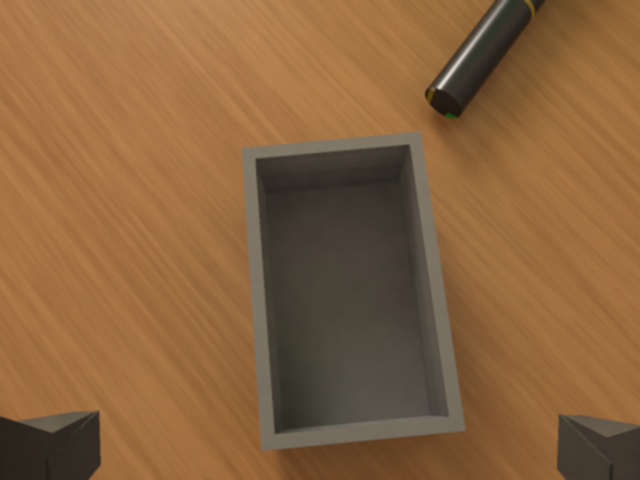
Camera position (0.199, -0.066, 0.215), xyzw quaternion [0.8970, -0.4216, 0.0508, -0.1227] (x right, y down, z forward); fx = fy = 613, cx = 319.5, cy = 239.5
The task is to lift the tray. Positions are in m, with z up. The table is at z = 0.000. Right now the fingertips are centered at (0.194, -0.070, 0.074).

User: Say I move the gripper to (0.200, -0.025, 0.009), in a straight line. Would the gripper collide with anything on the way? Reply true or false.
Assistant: true

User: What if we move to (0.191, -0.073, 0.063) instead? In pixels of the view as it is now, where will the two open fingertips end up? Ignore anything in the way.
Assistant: (115, 453) and (540, 457)

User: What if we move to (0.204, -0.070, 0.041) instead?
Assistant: (168, 403) and (533, 406)
